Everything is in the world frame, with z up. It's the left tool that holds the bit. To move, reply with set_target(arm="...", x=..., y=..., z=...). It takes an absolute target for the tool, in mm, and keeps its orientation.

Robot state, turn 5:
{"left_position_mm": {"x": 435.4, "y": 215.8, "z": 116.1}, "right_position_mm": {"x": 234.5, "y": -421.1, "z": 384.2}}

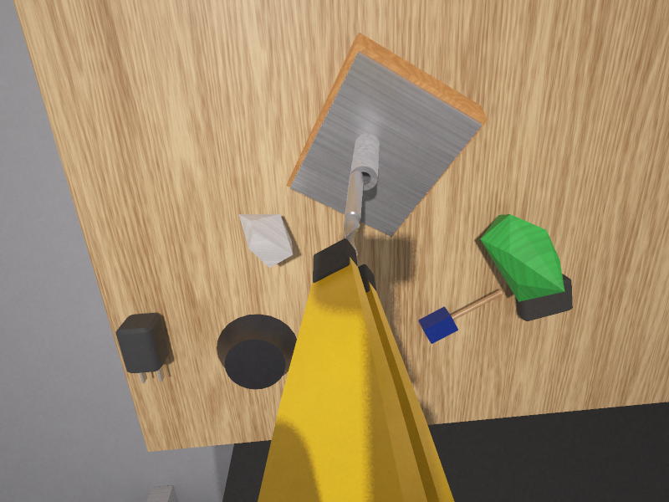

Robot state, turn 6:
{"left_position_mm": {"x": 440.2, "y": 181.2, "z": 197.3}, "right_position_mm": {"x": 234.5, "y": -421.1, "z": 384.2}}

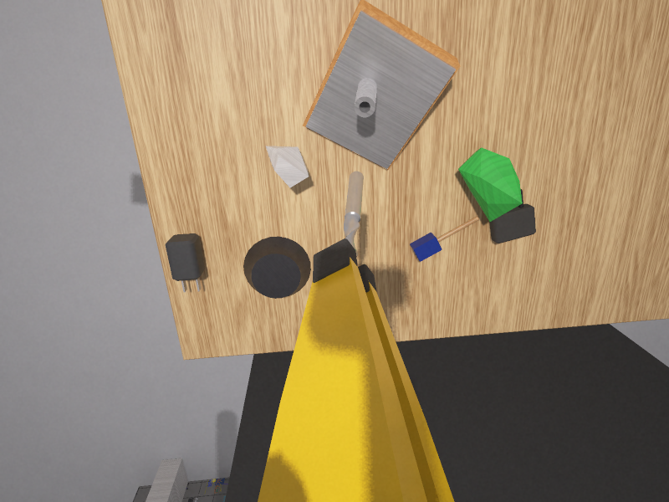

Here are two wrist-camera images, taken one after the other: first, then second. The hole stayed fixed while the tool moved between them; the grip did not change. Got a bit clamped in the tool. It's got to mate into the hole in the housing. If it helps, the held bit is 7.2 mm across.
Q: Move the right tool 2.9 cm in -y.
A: set_target(arm="right", x=234.5, y=-450.1, z=384.2)
